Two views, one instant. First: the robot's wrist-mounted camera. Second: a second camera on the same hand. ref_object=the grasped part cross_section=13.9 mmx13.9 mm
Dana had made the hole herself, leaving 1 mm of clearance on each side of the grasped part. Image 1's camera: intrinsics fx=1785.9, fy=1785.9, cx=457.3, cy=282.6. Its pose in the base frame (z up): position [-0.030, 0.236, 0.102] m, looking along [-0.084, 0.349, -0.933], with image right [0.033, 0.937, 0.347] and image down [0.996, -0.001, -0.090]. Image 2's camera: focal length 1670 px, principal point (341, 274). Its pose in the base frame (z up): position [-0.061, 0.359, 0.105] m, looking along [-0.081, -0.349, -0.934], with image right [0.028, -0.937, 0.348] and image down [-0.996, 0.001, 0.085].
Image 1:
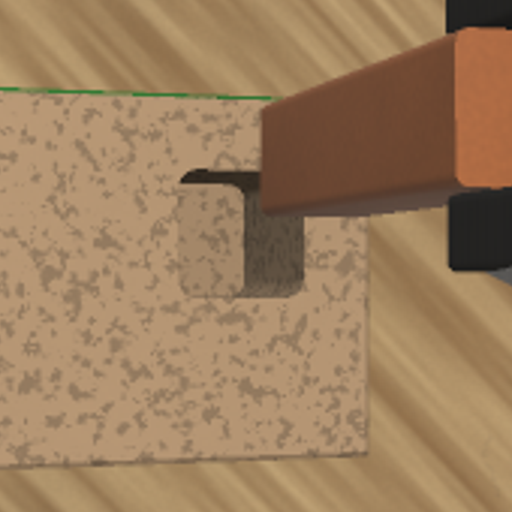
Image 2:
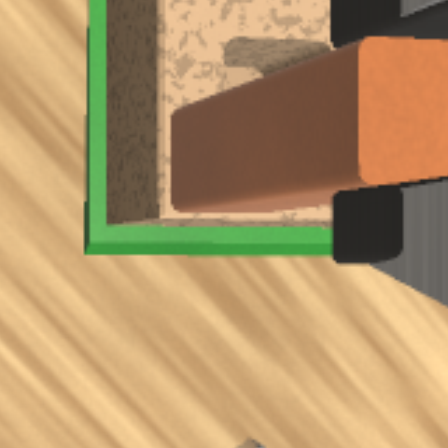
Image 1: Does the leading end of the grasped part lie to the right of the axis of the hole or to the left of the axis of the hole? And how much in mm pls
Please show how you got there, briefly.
Tip at (314, 161), hole at (241, 234)
Gap along the axis ≈ 1.9 mm
Pushed straight in, it lands at (310, 162)
Its miss has a component of 68.6 px right
Scale that way ≈ 7.82 px/mm
Offset = 68.6 / 7.82 = 8.8 mm
Answer: Right, 8.8 mm

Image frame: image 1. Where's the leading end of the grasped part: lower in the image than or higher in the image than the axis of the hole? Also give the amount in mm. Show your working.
Tip at (314, 161), hole at (241, 234)
Gap along the axis ≈ 1.9 mm
Pushed straight in, it lands at (310, 162)
Its miss has a component of 73.0 px toward the top of the picture
Scale that way ≈ 8.04 px/mm
Offset = 73.0 / 8.04 = 9.1 mm
Answer: Higher, 9.1 mm

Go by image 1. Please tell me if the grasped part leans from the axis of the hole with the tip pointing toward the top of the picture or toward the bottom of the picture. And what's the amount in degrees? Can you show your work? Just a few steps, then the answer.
Tip at (314, 161)
50 mm back along its center line: (454, 127)
If it were straight, that would be at (454, 127)
The difference has a component of 0.0 px toward the top of the picture
At about 10.21 px/mm, that's 0.0 / 10.21 = 0.0 mm
Its tail end leans asin(0.0 / 50) = 0° that way
Answer: 0°
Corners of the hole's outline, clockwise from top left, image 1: (178, 168), (303, 171), (303, 297), (178, 298)
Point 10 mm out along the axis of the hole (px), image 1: (261, 231)
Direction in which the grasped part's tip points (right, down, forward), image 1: [-0.35, 0.00, 0.94]
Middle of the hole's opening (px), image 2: (279, 96)
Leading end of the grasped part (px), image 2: (221, 160)
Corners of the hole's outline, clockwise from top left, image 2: (223, 35), (334, 41), (334, 156), (223, 153)
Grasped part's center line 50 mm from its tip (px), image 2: (355, 129)
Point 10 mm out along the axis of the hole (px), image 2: (303, 88)
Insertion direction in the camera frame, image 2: [-0.35, 0.00, 0.94]
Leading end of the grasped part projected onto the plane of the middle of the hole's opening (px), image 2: (217, 161)
